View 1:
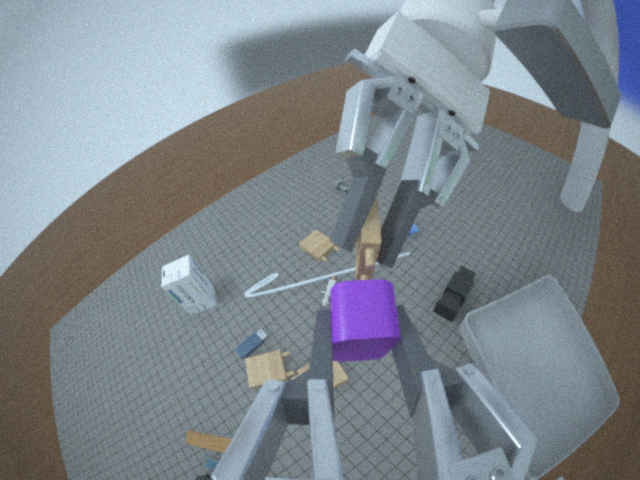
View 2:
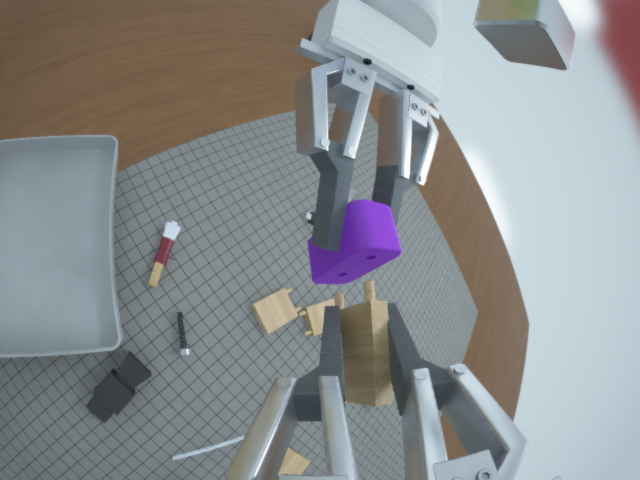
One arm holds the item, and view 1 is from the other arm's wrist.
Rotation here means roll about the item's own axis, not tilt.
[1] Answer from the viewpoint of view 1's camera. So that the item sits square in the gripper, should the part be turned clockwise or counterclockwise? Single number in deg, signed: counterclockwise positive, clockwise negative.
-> -31
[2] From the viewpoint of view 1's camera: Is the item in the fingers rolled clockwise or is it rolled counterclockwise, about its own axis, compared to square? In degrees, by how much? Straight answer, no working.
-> 31° counterclockwise
